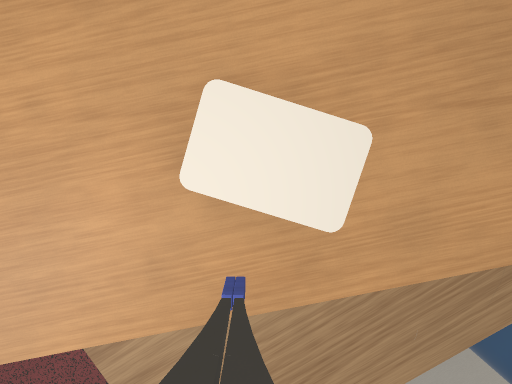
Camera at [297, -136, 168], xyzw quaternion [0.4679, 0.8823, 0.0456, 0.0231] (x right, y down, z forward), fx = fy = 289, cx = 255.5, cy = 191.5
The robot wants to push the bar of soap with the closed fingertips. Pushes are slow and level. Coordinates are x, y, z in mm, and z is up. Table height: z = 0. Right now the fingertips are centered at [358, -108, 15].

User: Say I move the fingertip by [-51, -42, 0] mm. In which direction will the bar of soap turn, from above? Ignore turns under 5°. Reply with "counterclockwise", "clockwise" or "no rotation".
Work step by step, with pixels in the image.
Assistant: The push goes from [235, 283] to [223, 162].
In the image, it goes mostly up.
The center of mass is at [273, 158].
The push's line passes left of the center of mass.
Pushing up, left of the center of mass, turns it clockwise.
Answer: clockwise
